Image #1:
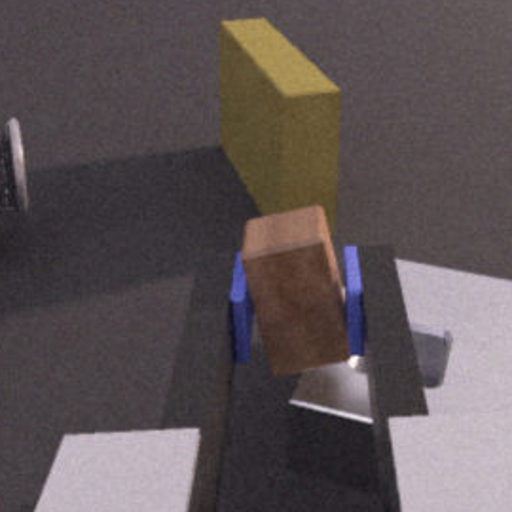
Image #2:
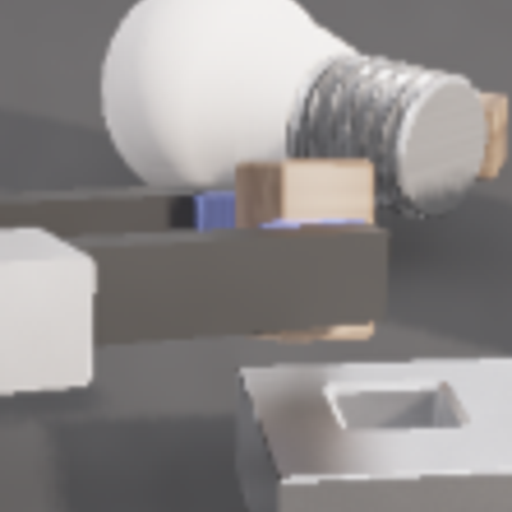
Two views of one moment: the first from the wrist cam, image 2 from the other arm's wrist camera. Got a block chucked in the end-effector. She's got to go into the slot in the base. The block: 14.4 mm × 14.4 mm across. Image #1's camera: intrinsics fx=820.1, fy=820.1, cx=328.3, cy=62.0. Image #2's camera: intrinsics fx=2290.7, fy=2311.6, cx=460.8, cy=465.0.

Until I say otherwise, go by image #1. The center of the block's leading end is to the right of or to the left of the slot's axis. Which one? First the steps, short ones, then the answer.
Tip at (312, 347), slot at (402, 350)
Gap along the axis ≈ 4.6 mm
Pushed straight in, it lands at (312, 368)
Its miss has a component of 88.8 px to the left
Scale that way ≈ 5.43 px/mm
Offset = 88.8 / 5.43 = 16.4 mm
Answer: Left

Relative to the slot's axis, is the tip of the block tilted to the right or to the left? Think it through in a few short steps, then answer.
Tip at (312, 347)
20 mm back along its center line: (287, 247)
If it were straight, that would be at (316, 251)
The difference has a component of 30.2 px to the left
At about 5.79 px/mm, that's 30.2 / 5.79 = 5.2 mm
Its rear end leans asin(5.2 / 20) = 15° that way, so its tip points to the right
Answer: Right

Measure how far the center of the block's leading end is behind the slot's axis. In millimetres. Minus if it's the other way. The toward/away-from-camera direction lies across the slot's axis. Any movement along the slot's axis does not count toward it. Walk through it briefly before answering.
Image #1: tip at (312, 347), slot at (402, 350)
Image #2: tip at (304, 337), slot at (397, 404)
Let g be the gap along the axis, d the offset away from image #1's camera, and s the offset to the right in image #1
s ≈ -16.3 mm
In image #1 it looks -1.5 mm out along the axis: 0.78 g + 0.62 d + 0.04 s = -1.5
In image #2 it looks -13.1 mm across the axis (right is positive): 0.91 d + 0.41 s = -13.1
Solving: g = 4.5 mm, d = -7.1 mm
Answer: -7.1

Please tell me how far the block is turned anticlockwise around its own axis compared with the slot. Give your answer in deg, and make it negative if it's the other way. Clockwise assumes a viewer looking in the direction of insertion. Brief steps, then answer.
Across its tip, its midline runs from (278, 355) to (347, 340)
Matched to the slot, that would run from (280, 348) to (346, 347)
So it's rolled about 19° anticlockwise
Answer: 19

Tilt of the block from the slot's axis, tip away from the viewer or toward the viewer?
Toward
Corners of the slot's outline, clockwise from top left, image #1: (371, 317), (448, 333), (436, 386), (352, 367)
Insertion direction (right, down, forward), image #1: [-0.04, 0.94, 0.33]
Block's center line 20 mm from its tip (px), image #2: (303, 189)
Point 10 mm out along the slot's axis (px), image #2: (399, 333)
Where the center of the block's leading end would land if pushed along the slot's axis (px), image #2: (303, 368)

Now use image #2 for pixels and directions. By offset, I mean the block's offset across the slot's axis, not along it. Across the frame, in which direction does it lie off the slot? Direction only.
left

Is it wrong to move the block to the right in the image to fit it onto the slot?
No
